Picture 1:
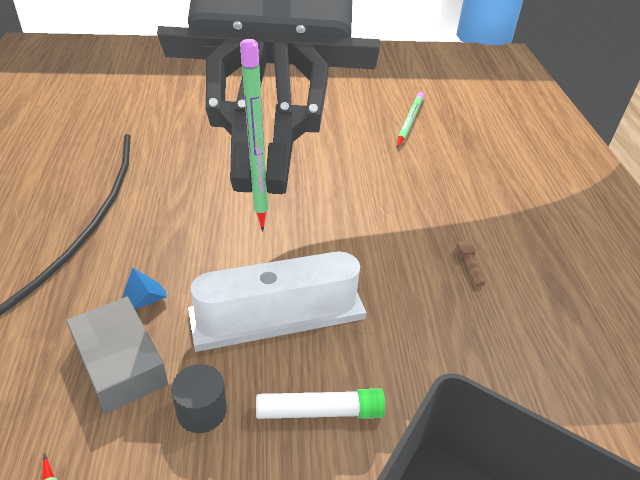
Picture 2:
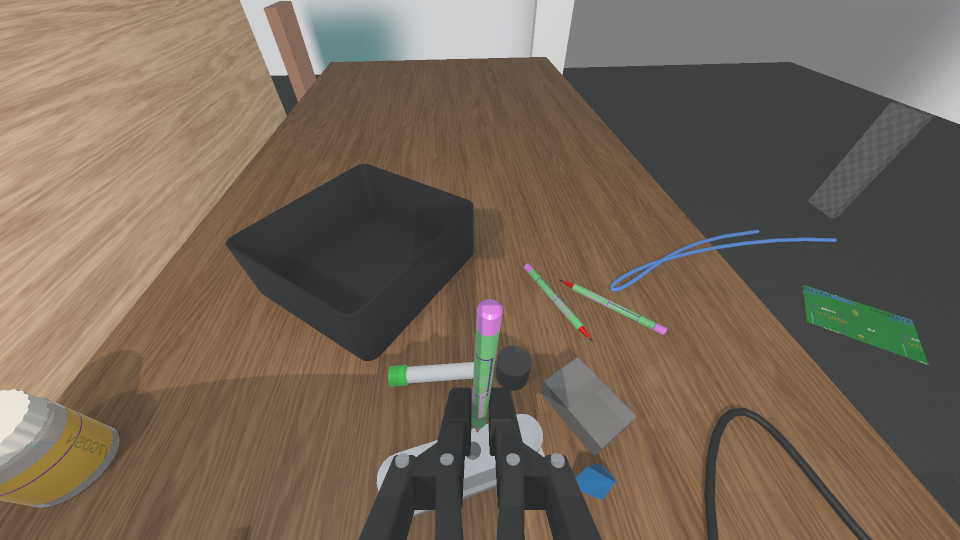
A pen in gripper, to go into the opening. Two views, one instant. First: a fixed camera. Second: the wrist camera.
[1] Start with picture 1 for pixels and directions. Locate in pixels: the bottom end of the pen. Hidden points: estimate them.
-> [262, 231]
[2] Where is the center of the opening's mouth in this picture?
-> [268, 277]
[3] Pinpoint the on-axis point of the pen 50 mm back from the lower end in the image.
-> [257, 155]
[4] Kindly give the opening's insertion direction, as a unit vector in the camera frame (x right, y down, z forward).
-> [-0.05, 0.74, 0.67]
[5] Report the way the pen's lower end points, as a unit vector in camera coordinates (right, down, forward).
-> [-0.01, 0.74, 0.67]
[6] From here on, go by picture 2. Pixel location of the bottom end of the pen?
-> [477, 431]
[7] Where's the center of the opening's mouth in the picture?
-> [472, 450]
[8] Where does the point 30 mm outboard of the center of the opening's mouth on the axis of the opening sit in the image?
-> [471, 433]
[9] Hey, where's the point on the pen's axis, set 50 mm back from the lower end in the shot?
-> [481, 391]
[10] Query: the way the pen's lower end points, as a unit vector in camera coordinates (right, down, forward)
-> [-0.04, 0.70, 0.72]
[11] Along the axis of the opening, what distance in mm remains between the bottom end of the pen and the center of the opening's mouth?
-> 36.2 mm
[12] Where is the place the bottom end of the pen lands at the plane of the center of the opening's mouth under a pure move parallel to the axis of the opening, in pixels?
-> [477, 452]
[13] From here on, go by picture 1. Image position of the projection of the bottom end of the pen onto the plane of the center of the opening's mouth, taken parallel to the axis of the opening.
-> [263, 276]
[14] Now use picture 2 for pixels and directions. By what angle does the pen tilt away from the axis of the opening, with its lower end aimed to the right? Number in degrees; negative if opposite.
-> -2
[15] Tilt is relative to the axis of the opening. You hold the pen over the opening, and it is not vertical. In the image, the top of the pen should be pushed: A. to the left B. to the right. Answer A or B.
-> A
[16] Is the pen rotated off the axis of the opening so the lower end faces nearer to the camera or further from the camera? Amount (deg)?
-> 0°
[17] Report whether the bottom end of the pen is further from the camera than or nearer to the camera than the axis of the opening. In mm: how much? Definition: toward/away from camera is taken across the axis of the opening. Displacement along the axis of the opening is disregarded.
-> Nearer, 1.2 mm
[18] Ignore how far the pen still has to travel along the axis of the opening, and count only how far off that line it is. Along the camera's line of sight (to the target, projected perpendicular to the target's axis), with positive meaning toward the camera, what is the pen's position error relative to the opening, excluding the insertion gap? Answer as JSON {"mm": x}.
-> {"mm": 1.2}
